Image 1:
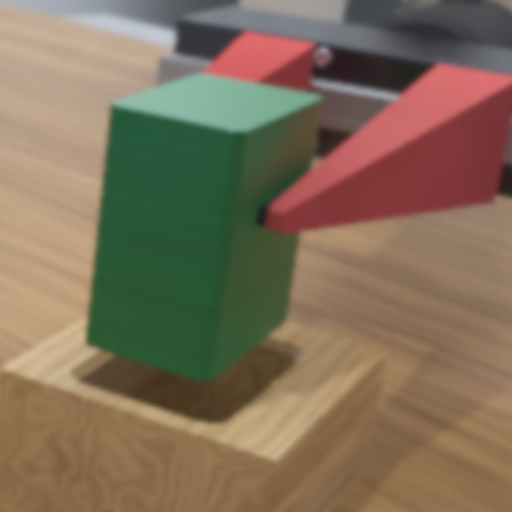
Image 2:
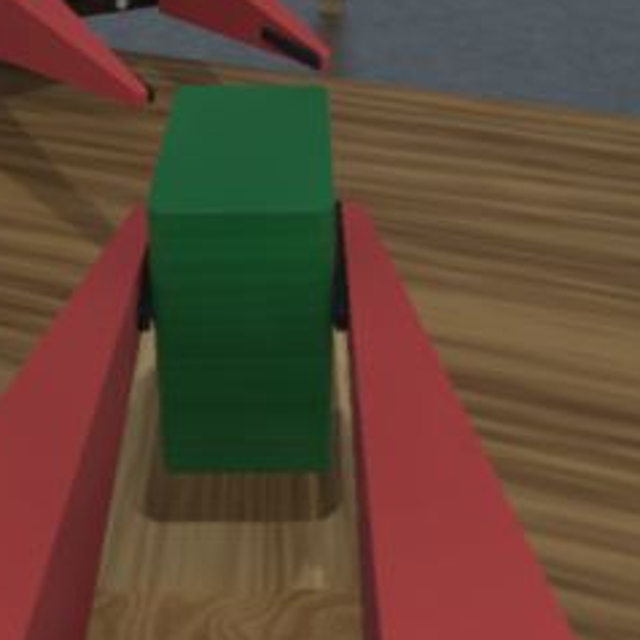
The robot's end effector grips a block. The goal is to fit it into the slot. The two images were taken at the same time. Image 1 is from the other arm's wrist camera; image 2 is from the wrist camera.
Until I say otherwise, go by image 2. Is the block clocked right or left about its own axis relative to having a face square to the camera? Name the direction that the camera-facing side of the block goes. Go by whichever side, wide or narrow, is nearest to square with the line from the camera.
Left

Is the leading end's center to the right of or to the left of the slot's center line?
Right
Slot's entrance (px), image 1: (192, 362)
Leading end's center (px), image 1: (188, 332)
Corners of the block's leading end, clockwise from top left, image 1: (79, 344), (172, 287), (289, 320), (207, 384)
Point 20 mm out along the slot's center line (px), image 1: (203, 281)
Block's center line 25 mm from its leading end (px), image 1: (202, 229)
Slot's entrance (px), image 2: (243, 409)
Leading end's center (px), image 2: (252, 381)
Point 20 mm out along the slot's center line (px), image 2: (241, 328)
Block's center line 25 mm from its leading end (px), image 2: (249, 276)
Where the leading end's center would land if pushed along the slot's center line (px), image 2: (253, 409)
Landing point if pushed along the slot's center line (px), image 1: (184, 360)
